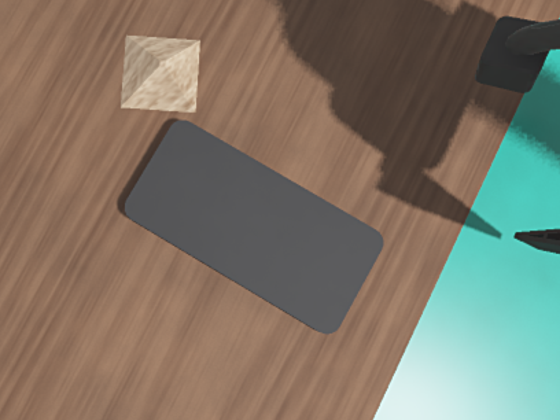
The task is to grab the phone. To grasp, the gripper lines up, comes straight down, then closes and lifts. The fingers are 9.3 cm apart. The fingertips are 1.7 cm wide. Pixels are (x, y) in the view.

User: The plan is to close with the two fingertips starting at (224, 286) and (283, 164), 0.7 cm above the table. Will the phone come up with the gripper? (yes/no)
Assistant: yes
